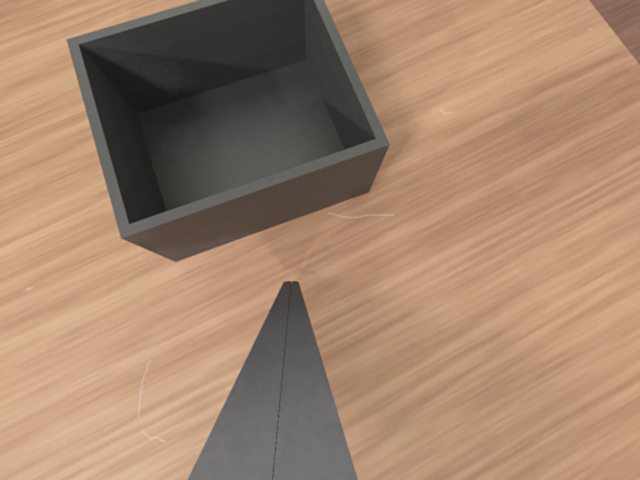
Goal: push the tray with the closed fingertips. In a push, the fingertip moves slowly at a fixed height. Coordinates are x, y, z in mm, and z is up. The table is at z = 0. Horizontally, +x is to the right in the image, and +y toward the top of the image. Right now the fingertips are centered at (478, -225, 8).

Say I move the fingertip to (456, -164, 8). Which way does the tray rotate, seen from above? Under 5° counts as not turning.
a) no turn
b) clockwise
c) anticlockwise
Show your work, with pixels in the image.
The push goes from (291, 285) to (249, 163).
In the image, it goes mostly up.
The center of mass is at (239, 132). Projected to the push's height, it's at (244, 144).
The push's line passes through the center of mass.
Pushing up, through the center of mass, slides it with almost no turn.
Answer: a
